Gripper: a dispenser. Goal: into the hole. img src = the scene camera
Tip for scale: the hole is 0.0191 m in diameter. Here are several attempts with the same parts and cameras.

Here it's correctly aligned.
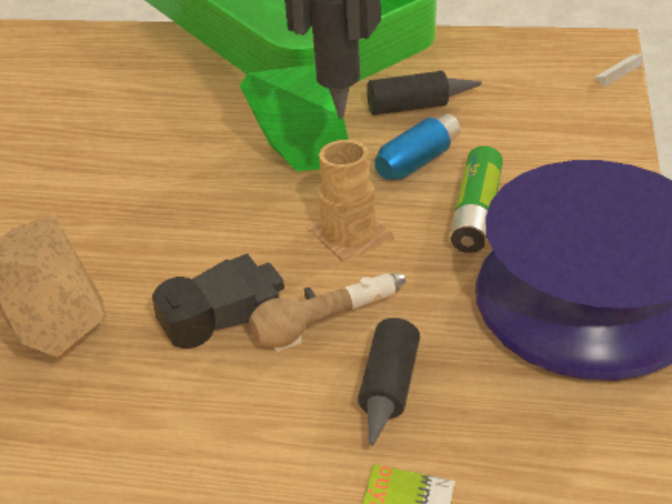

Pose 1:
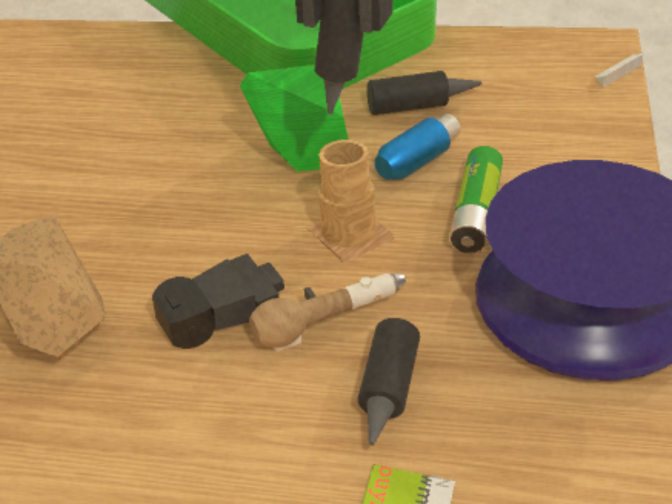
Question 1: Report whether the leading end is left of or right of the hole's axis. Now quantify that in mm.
5 mm left
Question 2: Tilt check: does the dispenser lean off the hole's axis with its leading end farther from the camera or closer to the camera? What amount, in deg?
4° closer
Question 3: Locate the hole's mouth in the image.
(343, 153)
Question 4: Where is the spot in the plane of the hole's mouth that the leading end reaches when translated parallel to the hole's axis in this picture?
(332, 151)
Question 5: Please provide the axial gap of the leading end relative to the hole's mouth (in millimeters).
21

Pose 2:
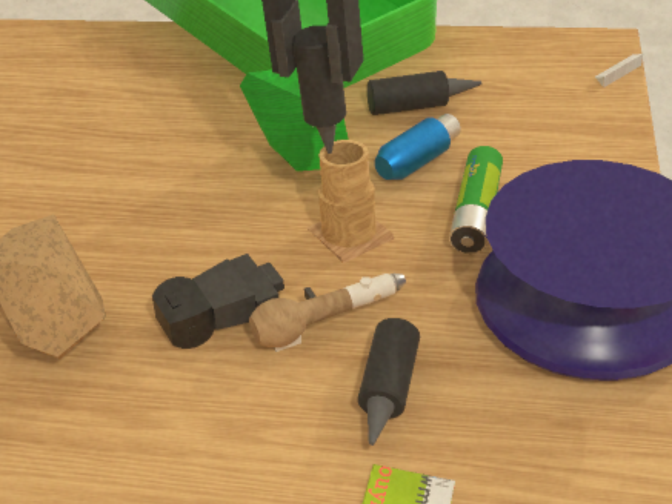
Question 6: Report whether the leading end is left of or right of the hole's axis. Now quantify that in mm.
7 mm left
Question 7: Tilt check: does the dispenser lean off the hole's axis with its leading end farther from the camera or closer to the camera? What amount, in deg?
2° farther
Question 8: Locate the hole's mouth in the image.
(343, 153)
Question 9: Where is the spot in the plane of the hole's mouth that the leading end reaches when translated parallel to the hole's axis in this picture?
(330, 154)
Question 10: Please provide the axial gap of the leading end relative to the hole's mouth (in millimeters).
1

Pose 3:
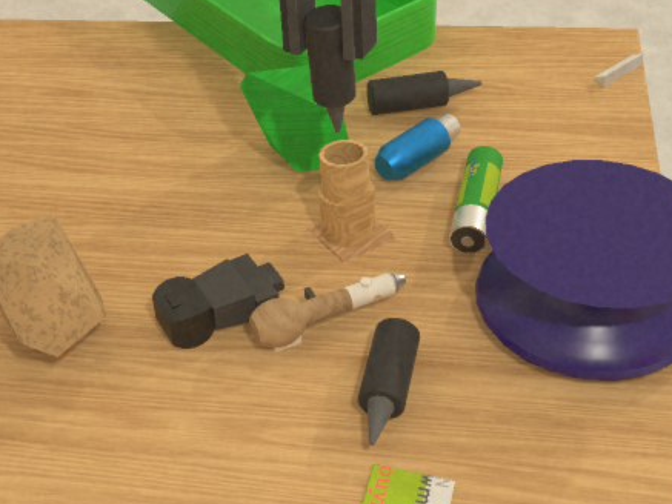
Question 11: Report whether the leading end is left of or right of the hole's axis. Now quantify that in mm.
2 mm left
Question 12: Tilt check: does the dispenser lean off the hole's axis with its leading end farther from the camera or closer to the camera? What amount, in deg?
5° farther
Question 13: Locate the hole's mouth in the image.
(343, 153)
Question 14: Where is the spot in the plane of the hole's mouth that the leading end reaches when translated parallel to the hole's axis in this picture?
(339, 151)
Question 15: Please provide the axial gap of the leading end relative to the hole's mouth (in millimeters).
11

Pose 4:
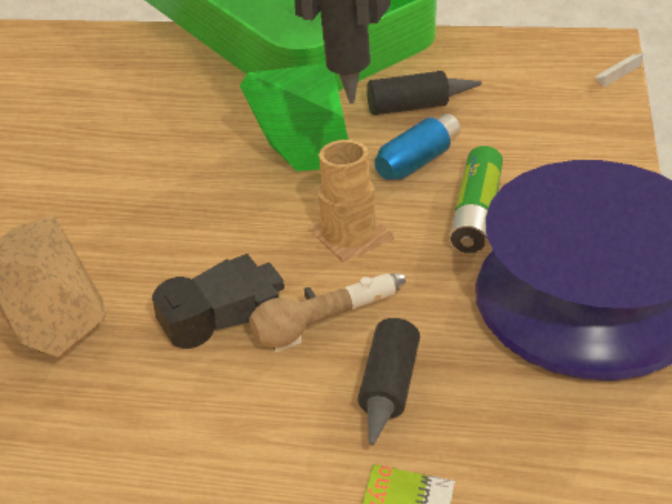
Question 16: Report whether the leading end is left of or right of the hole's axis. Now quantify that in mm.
5 mm right
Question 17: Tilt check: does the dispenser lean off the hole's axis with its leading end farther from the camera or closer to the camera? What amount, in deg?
2° farther
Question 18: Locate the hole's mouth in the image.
(343, 153)
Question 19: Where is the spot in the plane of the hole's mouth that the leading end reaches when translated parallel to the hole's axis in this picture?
(354, 152)
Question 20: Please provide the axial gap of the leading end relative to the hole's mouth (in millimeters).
28

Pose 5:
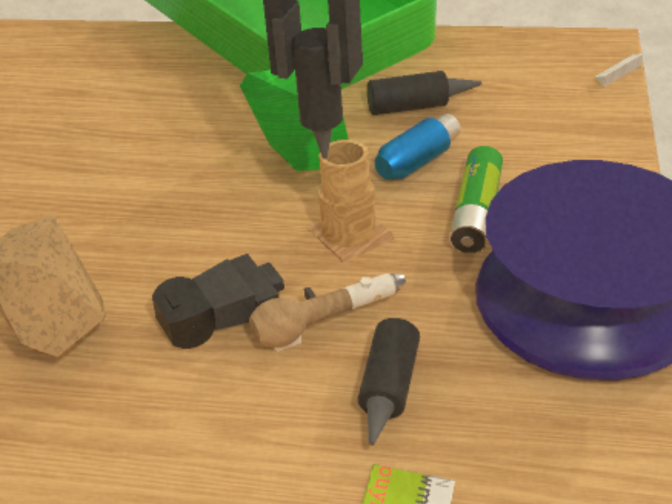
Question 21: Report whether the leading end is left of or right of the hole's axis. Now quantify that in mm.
9 mm left
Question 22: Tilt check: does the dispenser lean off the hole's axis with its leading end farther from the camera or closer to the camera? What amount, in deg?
0°
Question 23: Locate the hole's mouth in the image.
(343, 153)
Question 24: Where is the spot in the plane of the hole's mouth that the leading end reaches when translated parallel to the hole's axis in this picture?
(325, 159)
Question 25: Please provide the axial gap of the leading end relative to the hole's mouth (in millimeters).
1

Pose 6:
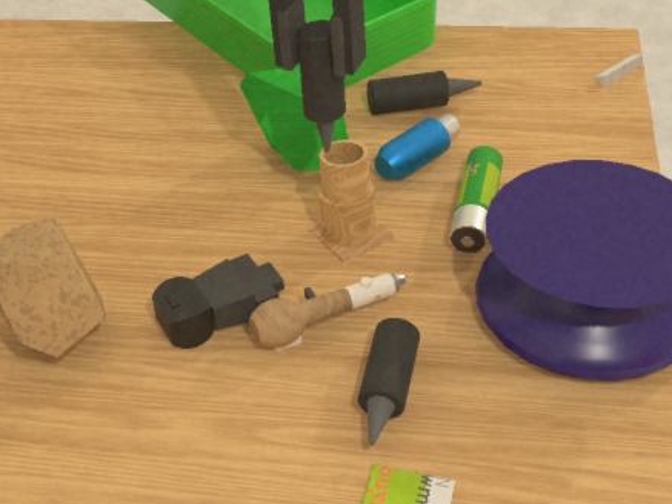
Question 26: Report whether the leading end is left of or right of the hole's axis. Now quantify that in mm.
8 mm left
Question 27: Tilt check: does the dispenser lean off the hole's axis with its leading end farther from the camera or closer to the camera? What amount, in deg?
2° closer
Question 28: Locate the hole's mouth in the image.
(343, 153)
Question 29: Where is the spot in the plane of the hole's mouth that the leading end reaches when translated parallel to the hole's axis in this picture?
(327, 151)
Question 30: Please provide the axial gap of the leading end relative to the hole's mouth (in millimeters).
0

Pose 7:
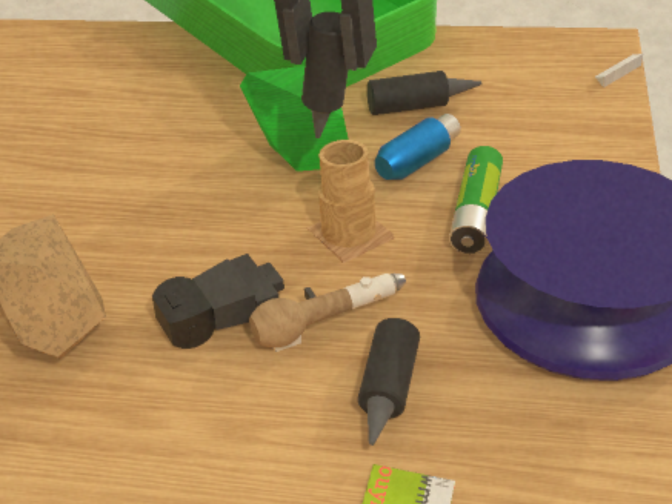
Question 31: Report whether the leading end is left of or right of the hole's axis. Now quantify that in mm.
12 mm left
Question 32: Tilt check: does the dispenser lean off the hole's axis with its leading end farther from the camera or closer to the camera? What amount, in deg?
4° farther
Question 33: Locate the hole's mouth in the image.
(343, 153)
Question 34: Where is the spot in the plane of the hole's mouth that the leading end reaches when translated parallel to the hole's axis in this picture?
(318, 142)
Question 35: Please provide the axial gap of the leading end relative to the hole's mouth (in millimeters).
3
